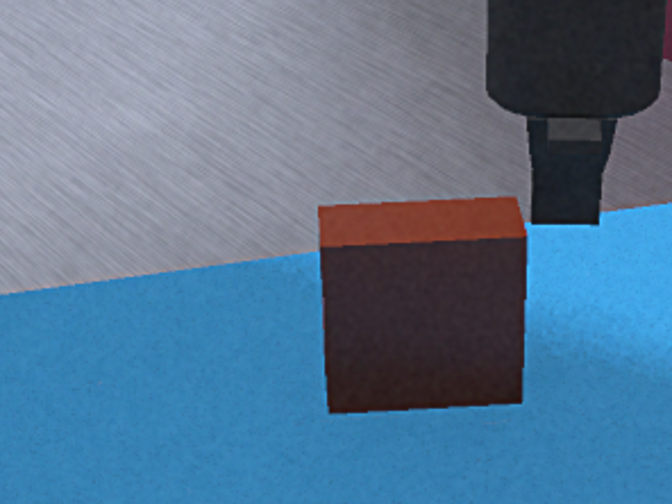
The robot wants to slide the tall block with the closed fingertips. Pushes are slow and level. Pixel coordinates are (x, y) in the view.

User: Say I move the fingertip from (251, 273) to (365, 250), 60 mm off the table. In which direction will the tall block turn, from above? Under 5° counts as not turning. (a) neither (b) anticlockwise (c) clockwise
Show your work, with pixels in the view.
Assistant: In the view, it goes mostly right.
The center of mass is at (421, 306). Projected to the push's height, it's at (421, 239).
The push's line passes through the center of mass.
Pushing right, through the center of mass, slides it with almost no turn.
Answer: a
